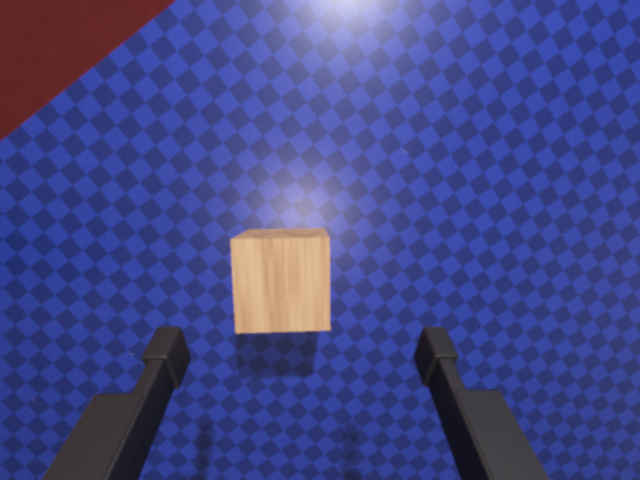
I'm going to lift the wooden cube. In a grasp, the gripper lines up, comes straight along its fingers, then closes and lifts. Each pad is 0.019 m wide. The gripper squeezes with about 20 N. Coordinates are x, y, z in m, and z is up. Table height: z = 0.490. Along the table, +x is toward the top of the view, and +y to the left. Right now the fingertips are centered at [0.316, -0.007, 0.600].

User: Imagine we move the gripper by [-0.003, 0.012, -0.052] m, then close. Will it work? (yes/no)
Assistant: yes

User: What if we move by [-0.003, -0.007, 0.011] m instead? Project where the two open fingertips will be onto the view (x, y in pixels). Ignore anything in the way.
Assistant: [194, 361] and [442, 360]

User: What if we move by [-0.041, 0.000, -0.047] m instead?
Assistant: [223, 368] and [385, 367]

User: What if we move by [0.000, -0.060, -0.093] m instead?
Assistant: [319, 281] and [449, 282]

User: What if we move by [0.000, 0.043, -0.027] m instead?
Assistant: [123, 319] and [318, 319]
